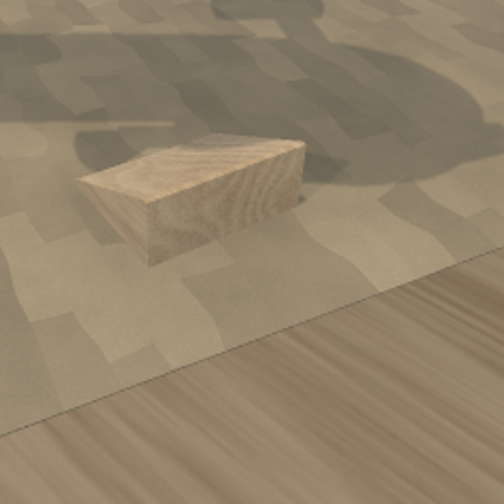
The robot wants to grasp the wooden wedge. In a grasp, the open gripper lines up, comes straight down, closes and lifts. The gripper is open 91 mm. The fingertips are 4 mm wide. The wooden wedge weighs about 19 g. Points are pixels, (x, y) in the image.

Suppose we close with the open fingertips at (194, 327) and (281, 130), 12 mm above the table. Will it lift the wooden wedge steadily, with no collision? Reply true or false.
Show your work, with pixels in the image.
Way in: clear.
The fingers overlap it by 11 mm from their tips.
They only catch its edge, so the first finger pushes it aside.
Answer: false
